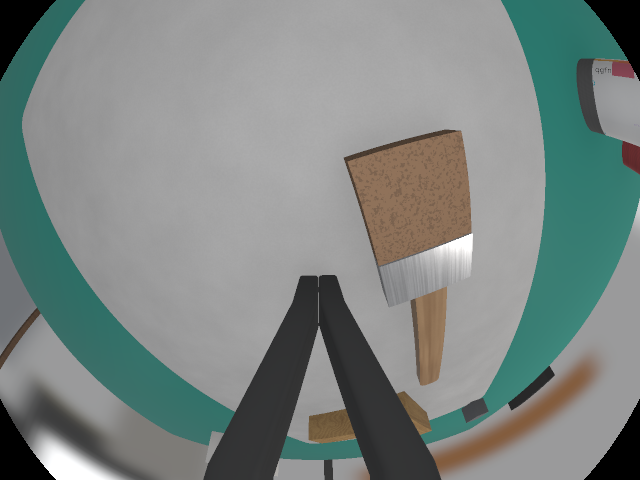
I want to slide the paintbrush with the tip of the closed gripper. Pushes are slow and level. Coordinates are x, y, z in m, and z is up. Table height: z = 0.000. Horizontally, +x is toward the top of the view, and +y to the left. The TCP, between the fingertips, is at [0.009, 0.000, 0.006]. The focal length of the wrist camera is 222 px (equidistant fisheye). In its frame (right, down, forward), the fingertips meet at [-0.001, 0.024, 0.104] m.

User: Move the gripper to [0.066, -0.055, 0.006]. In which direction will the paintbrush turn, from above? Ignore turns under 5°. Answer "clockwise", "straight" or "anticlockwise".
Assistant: clockwise

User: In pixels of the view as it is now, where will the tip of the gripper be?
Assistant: [451, 176]
